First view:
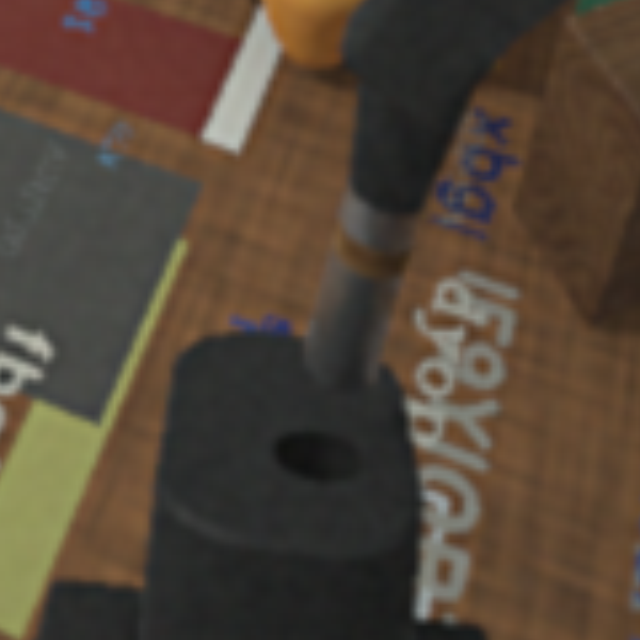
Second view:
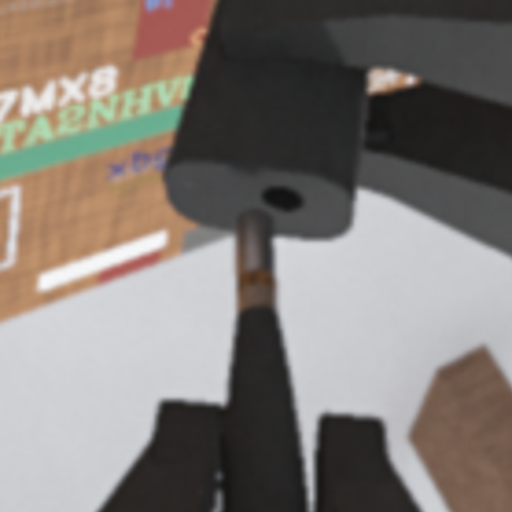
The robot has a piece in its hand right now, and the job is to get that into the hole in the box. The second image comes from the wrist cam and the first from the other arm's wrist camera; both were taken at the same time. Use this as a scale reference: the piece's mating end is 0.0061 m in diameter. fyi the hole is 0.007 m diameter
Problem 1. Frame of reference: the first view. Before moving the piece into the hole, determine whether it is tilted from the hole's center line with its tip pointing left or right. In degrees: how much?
9° left
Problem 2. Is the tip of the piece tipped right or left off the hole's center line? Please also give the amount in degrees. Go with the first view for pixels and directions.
9° left
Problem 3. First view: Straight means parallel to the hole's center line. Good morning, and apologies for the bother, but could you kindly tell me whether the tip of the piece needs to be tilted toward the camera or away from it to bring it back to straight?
Toward
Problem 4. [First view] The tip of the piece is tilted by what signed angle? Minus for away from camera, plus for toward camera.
-13°
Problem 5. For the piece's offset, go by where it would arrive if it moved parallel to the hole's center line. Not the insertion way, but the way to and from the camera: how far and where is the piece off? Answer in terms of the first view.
3.7 mm too far from the camera
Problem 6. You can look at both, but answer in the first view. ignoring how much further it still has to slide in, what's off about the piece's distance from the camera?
it's too far
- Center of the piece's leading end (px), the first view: x=339, y=365
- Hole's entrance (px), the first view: x=317, y=455
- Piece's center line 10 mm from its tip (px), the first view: x=369, y=253
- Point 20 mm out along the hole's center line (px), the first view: x=340, y=184
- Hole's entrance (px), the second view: x=282, y=198
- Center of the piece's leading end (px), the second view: x=253, y=221
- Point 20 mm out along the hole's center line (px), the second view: x=258, y=332
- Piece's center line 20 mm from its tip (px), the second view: x=258, y=352
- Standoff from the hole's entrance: 5.1 mm
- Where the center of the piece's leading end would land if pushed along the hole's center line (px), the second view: x=260, y=191
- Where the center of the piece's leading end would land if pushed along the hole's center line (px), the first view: x=333, y=432
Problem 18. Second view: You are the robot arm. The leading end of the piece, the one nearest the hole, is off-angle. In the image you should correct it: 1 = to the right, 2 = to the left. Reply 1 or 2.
1
